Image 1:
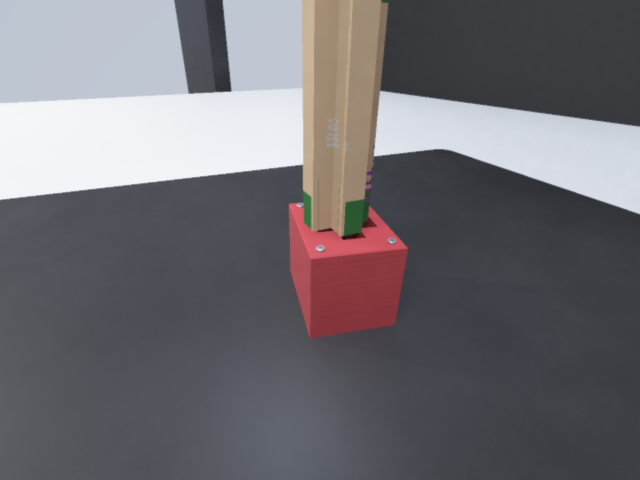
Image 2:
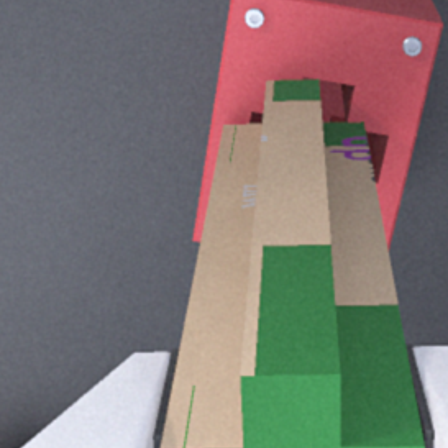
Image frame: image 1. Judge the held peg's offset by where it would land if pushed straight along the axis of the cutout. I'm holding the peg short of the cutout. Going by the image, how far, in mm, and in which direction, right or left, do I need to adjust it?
4.5 mm, right
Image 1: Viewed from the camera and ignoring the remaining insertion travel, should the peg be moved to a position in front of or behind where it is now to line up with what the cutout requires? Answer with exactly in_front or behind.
behind
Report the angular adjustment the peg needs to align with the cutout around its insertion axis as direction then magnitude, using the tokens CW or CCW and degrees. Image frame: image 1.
CW 12
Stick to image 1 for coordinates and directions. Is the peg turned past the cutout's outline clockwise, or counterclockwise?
counterclockwise
